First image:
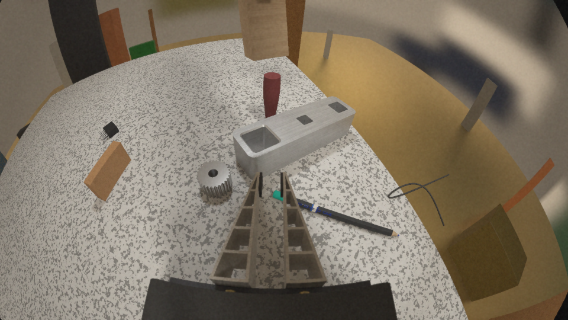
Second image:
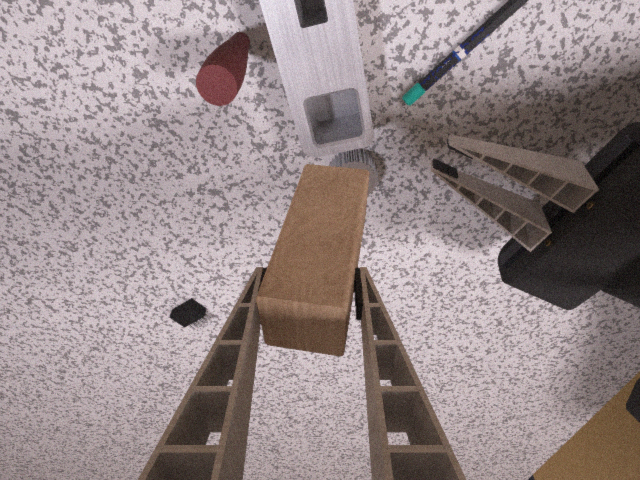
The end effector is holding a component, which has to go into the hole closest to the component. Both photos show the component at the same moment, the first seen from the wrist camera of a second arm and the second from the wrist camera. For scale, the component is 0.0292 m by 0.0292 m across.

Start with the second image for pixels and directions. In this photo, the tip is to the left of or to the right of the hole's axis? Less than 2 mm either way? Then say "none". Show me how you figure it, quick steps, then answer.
Tip at (336, 192), hole at (335, 119)
Gap along the axis ≈ 90.3 mm
Pushed straight in, it lands at (332, 112)
Its miss has a component of 1.9 px to the left
Scale that way ≈ 1.57 px/mm
Offset = 1.9 / 1.57 = 1.2 mm
So: none

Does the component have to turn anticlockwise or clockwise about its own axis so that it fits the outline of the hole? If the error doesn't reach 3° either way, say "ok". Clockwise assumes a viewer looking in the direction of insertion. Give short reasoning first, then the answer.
Across its tip, its midline runs from (305, 189) to (367, 196)
Matched to the hole, that would run from (306, 195) to (367, 190)
So it's rolled about 13° clockwise
So: Anticlockwise

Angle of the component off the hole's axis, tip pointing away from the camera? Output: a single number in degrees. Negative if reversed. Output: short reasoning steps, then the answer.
Tip at (336, 192)
50 mm back along its center line: (316, 273)
If it were straight, that would be at (339, 268)
The difference has a component of 5.8 px further from the camera
At about 1.9 px/mm, that's 5.8 / 1.9 = 3.1 mm
Its back end leans asin(3.1 / 50) = 4° that way, so its tip points nearer to the camera
So: -4

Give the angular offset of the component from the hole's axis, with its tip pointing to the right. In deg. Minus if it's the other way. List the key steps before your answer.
Tip at (336, 192)
50 mm back along its center line: (316, 273)
If it were straight, that would be at (339, 268)
The difference has a component of 23.5 px to the left
At about 2.66 px/mm, that's 23.5 / 2.66 = 8.8 mm
Its back end leans asin(8.8 / 50) = 10° that way, so its tip points to the right
So: 10

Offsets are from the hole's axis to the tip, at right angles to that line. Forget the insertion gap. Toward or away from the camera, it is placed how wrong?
Too much toward the camera
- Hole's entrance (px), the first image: (260, 137)
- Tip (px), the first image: (265, 55)
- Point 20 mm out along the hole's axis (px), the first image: (260, 123)
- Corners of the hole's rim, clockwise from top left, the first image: (240, 134), (264, 124), (280, 141), (254, 152)
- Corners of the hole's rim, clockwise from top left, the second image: (304, 100), (355, 89), (363, 136), (316, 146)
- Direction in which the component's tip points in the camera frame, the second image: [0.17, -0.70, 0.70]
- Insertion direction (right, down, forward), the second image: [0.00, -0.65, 0.76]
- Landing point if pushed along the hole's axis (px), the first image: (263, 135)
